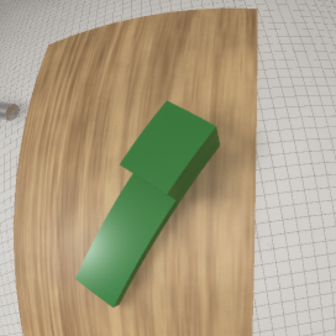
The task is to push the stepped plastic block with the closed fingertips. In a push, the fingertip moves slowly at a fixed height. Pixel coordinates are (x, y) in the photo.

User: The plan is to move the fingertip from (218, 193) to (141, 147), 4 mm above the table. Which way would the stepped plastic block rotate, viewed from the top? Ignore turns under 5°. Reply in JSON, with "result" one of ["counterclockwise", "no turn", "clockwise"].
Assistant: {"result": "counterclockwise"}
